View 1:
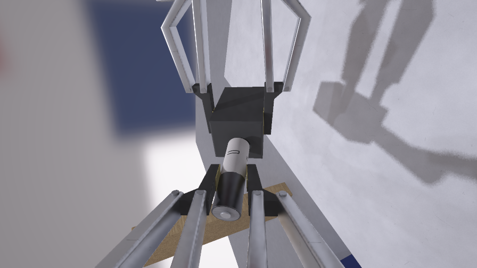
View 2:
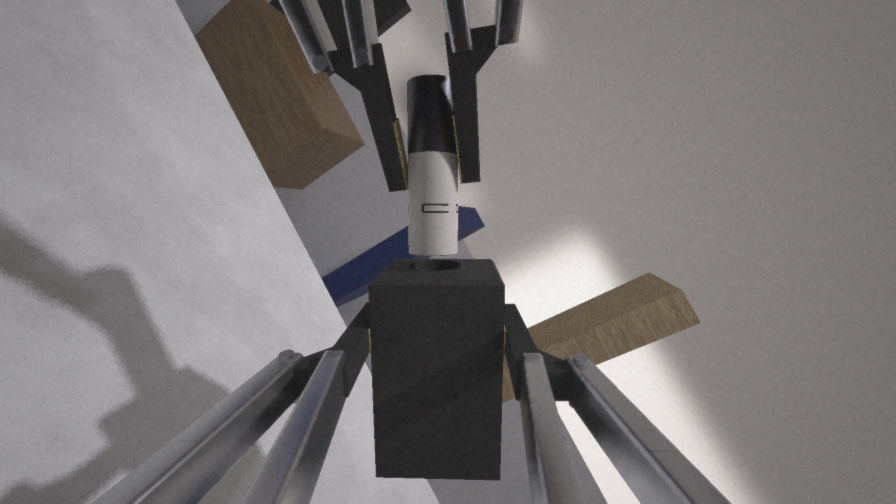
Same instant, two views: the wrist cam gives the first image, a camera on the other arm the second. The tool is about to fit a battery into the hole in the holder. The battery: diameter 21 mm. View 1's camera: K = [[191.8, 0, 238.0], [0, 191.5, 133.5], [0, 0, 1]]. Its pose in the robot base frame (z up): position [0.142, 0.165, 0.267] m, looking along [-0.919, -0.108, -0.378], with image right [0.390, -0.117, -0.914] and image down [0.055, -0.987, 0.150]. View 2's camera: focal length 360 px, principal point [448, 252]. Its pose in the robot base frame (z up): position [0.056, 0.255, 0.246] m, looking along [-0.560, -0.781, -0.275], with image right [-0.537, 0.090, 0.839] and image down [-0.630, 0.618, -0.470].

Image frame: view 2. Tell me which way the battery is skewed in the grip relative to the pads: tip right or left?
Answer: Left
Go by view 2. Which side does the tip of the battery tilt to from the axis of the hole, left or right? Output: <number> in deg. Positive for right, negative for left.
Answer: -0.3
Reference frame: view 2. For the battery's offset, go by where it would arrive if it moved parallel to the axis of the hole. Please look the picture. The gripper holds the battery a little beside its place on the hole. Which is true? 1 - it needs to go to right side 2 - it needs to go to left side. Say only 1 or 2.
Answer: 1
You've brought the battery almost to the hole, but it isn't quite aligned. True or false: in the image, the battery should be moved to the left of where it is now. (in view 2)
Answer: False
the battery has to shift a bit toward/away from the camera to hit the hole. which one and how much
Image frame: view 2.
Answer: away, 6.6 mm
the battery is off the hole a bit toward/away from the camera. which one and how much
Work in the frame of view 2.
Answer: toward, 6.6 mm
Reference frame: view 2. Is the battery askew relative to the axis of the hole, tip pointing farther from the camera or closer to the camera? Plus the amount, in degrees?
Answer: 2.7° closer
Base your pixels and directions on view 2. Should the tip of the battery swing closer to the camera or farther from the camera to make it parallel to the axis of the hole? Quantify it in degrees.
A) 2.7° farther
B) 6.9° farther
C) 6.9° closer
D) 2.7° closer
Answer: A
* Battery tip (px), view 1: [238, 145]
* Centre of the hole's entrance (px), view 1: [239, 146]
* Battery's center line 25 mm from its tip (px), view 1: [235, 165]
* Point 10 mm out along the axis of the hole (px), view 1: [238, 153]
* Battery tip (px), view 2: [433, 253]
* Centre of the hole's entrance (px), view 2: [435, 264]
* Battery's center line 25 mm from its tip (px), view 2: [433, 194]
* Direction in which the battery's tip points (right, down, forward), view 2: [0.00, 0.99, 0.12]
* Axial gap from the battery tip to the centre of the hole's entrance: 6.5 mm
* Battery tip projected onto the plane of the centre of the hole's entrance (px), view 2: [433, 267]
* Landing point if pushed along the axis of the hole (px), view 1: [239, 141]
